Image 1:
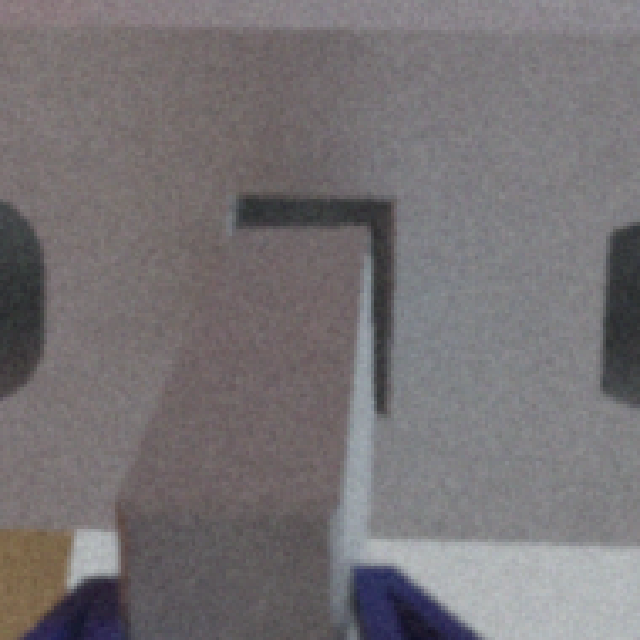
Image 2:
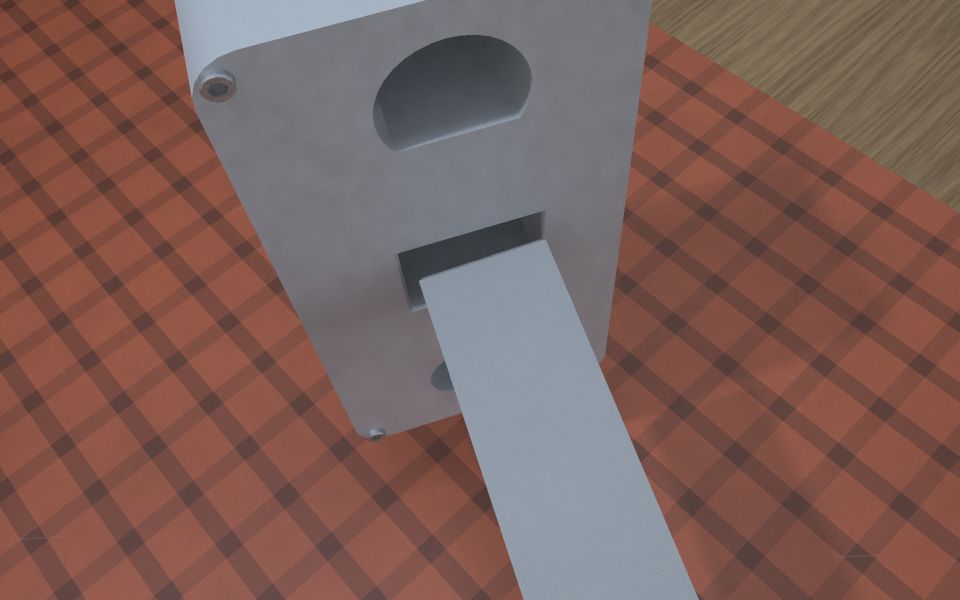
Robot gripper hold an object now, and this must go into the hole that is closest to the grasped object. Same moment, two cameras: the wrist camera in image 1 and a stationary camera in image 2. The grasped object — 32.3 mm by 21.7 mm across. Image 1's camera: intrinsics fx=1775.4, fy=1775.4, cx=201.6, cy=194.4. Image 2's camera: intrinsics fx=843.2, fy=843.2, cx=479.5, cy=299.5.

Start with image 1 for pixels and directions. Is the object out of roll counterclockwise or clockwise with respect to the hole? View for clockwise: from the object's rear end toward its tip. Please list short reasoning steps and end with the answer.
Across its tip, its midline runs from (245, 322) to (364, 321)
Matched to the hole, that would run from (245, 319) to (364, 324)
So it's rolled about 3° counterclockwise
So: counterclockwise
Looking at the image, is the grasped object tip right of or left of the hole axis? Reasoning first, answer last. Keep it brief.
Tip at (304, 322), hole at (310, 307)
Gap along the axis ≈ 4.3 mm
Pushed straight in, it lands at (304, 315)
Its miss has a component of 5.9 px left
Scale that way ≈ 6.06 px/mm
Offset = 5.9 / 6.06 = 1.0 mm
So: left
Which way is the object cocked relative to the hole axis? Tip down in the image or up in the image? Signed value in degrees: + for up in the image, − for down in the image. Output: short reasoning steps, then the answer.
Tip at (304, 322)
50 mm back along its center line: (283, 420)
If it were straight, that would be at (304, 419)
The difference has a component of 1.7 px down in the image
At about 7.05 px/mm, that's 1.7 / 7.05 = 0.2 mm
Its rear end leans asin(0.2 / 50) = 0° that way
So: 0
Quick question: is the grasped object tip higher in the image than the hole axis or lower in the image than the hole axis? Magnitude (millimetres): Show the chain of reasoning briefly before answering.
Tip at (304, 322), hole at (310, 307)
Gap along the axis ≈ 4.3 mm
Pushed straight in, it lands at (304, 315)
Its miss has a component of 7.9 px down in the image
Scale that way ≈ 5.85 px/mm
Offset = 7.9 / 5.85 = 1.4 mm
So: lower, 1.4 mm
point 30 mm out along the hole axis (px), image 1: (311, 359)
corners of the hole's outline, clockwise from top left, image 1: (233, 197), (392, 200), (386, 415), (230, 411)
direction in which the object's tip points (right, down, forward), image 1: [0.11, -0.20, 0.97]
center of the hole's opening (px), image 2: (474, 263)
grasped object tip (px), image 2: (485, 277)
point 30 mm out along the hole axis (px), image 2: (512, 363)
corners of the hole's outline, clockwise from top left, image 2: (398, 255), (542, 213), (542, 271), (412, 310)
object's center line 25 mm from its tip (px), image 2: (517, 363)
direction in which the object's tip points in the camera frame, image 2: [-0.30, -0.83, 0.46]
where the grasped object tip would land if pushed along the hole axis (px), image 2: (480, 264)
